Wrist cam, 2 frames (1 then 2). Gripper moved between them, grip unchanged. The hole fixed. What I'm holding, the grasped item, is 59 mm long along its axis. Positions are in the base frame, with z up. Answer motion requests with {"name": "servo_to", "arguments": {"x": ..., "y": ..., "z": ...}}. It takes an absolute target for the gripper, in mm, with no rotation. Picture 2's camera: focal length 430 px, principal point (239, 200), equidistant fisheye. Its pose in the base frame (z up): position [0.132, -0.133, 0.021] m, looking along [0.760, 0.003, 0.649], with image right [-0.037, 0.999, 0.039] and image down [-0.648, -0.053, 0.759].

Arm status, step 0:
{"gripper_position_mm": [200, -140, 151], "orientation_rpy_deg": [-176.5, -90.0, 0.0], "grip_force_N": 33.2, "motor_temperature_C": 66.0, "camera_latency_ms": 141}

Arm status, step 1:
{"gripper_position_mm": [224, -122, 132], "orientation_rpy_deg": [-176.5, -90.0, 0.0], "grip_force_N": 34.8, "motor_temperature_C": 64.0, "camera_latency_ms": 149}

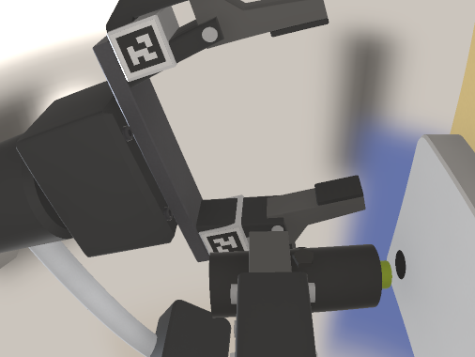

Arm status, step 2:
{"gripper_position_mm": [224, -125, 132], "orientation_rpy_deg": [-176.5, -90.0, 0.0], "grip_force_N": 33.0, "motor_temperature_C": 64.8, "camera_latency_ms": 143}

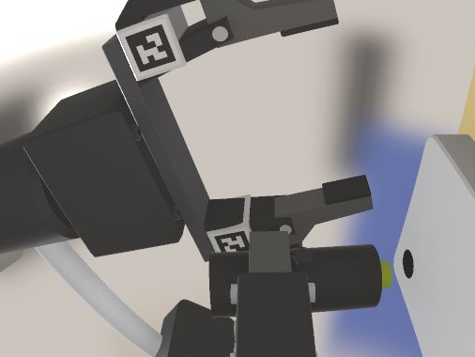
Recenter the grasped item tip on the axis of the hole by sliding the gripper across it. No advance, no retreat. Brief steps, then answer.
Now at [224, -125, 132]
Move by [4, 0, 0]
x: 224 + 4 = 228
y: -125 + 0 = -125
z: 132 + 0 = 132
Answer: {"name": "servo_to", "arguments": {"x": 228, "y": -125, "z": 132}}
